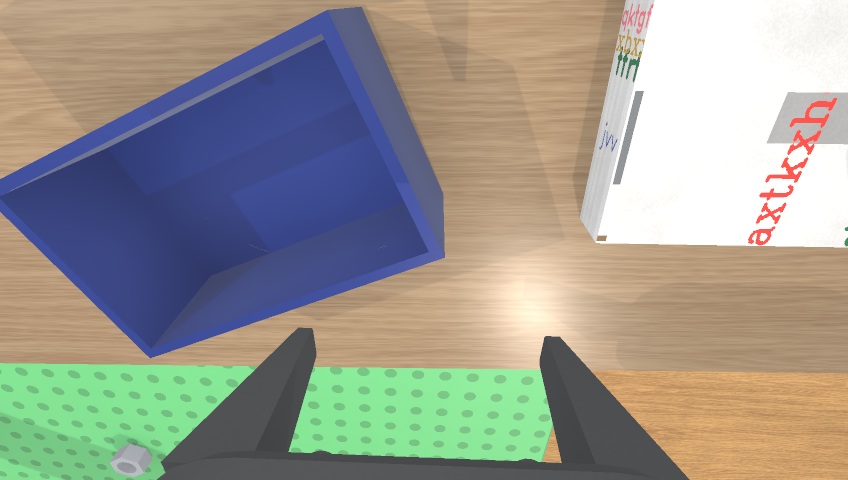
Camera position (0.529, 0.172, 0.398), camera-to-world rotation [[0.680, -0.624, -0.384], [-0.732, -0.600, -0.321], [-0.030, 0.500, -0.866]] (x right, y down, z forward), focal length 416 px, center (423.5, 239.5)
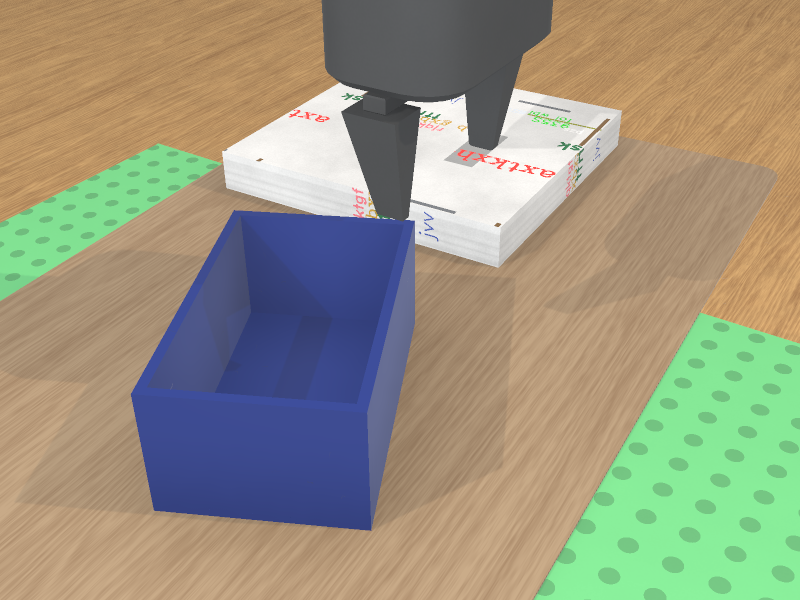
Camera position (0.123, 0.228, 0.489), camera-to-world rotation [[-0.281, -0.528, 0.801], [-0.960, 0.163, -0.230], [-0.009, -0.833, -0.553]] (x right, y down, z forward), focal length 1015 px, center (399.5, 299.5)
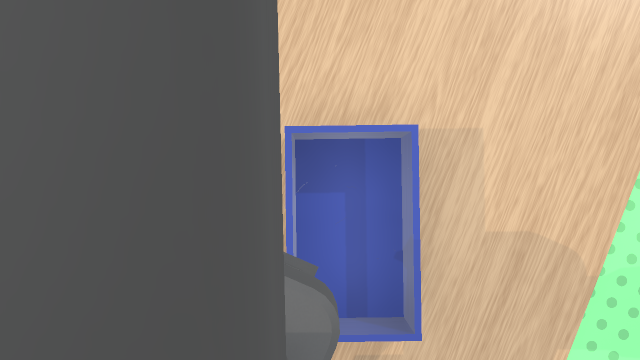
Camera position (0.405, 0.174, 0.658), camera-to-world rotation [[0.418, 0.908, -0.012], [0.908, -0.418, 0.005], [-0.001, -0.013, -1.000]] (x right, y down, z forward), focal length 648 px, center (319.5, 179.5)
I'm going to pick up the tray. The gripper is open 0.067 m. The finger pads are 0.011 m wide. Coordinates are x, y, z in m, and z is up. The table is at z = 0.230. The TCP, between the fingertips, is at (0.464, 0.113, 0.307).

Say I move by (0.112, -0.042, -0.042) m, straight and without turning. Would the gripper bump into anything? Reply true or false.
false

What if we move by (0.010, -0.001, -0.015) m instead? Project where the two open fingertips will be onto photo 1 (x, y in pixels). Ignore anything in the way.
(347, 294) and (558, 301)

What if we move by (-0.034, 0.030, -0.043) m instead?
(229, 268) and (399, 274)
